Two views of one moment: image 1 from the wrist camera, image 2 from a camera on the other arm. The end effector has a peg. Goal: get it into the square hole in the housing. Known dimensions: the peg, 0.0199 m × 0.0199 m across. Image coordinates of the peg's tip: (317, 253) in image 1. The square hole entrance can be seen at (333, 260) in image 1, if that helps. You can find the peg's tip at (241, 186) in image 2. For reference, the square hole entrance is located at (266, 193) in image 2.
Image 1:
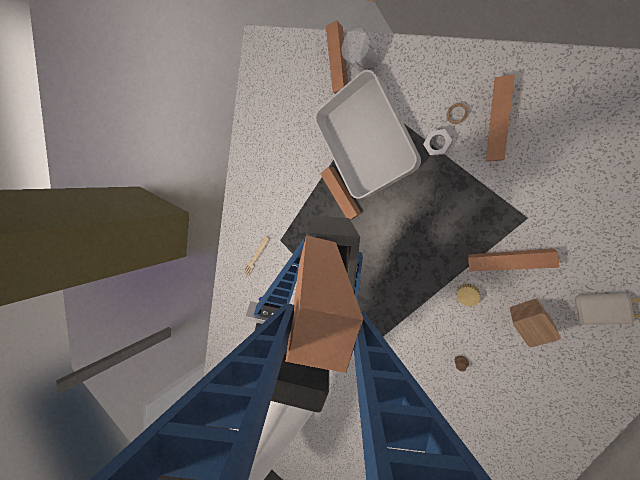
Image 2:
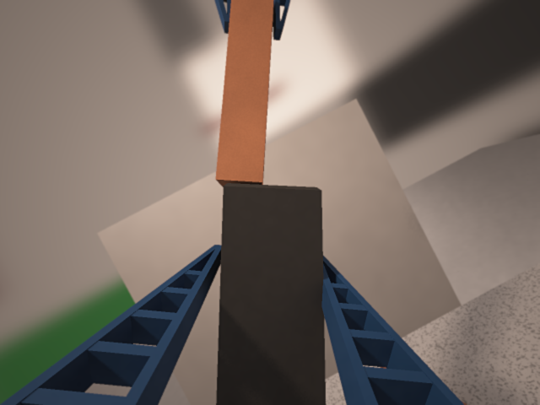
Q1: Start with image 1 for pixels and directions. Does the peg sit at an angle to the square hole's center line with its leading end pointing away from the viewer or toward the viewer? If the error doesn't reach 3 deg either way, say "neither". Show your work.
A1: If it were straight, the peg would be seen about 16° from end-on
It's seen about 16° from end-on
Its tail end leans 16 - 16 = 0°
=> neither

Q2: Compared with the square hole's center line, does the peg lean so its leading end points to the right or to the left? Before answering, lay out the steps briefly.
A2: Leading end at (317, 253)
50 mm back along its center line: (319, 282)
If it were straight, that would be at (314, 282)
The difference has a component of 5.1 px to the right
At about 2.09 px/mm, that's 5.1 / 2.09 = 2.4 mm
Its tail end leans asin(2.4 / 50) = 3° that way, so its leading end points to the left
=> Left

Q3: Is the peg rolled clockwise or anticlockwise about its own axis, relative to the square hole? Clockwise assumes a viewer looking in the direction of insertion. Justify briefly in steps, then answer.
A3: Across its leading end, its midline runs from (302, 249) to (331, 256)
Matched to the square hole, that would run from (302, 252) to (332, 254)
So it's rolled about 9° clockwise
=> Clockwise

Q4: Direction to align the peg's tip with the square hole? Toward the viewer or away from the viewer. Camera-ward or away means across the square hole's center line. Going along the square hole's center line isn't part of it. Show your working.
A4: Image 1: leading end at (317, 253), square hole at (333, 260)
Image 2: leading end at (241, 186), square hole at (266, 193)
Let g be the gap along the axis, d the offset away from image 1's camera, and s the offset to the right in image 1
s ≈ -10.5 mm
In image 1 it looks -5.8 mm out along the axis: 0.3 g + 0.95 d + 0.09 s = -5.8
In image 2 it looks 3.5 mm out along the axis: 0.99 g + 0.15 d - 0.04 s = 3.5
Solving: g = 4.1 mm, d = -6.4 mm
=> Away

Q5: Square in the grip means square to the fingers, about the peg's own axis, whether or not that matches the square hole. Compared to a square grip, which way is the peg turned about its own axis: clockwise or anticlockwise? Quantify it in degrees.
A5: 9 deg clockwise

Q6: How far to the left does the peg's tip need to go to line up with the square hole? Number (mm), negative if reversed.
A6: -10.5

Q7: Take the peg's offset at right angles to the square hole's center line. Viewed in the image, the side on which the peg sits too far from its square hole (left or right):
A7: Left
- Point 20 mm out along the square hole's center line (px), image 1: (334, 270)
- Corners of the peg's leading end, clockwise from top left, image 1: (306, 235), (335, 242), (328, 270), (299, 263)
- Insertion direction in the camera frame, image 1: [0.02, -0.23, 0.97]
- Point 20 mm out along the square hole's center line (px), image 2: (266, 151)
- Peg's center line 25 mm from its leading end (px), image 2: (245, 135)
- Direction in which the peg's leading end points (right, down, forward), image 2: [-0.06, 0.99, -0.13]
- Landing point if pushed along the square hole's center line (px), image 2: (241, 194)
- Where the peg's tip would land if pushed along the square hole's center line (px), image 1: (317, 251)

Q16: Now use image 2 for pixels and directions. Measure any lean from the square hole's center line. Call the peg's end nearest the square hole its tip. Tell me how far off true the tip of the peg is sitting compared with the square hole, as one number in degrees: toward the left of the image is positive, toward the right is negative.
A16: 3°
